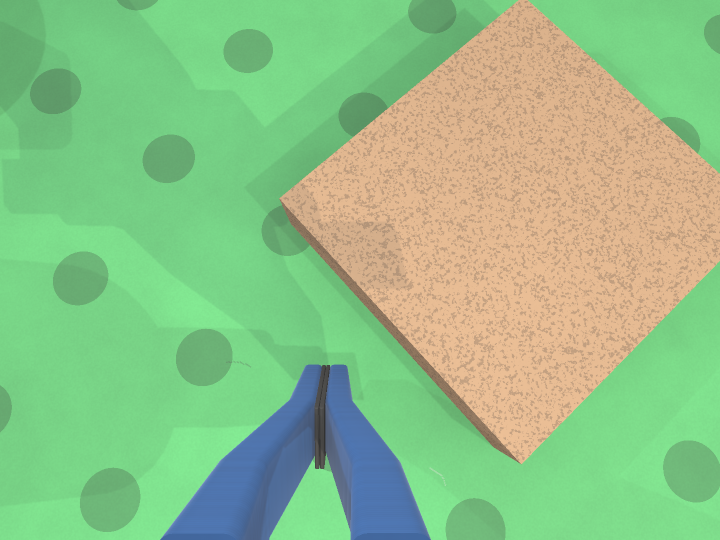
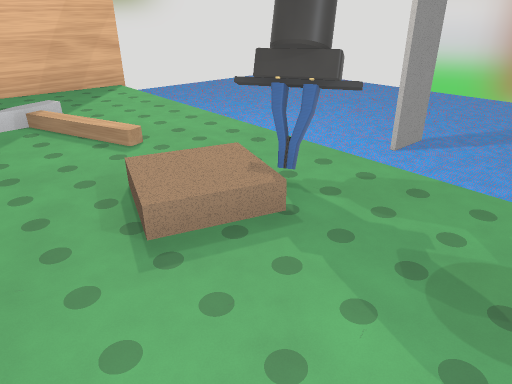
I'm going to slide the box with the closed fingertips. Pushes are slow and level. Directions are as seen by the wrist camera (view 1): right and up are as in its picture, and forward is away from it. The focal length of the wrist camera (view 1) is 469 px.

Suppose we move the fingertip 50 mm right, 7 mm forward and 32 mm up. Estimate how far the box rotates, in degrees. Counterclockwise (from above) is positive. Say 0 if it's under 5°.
7

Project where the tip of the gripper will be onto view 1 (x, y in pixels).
[467, 295]
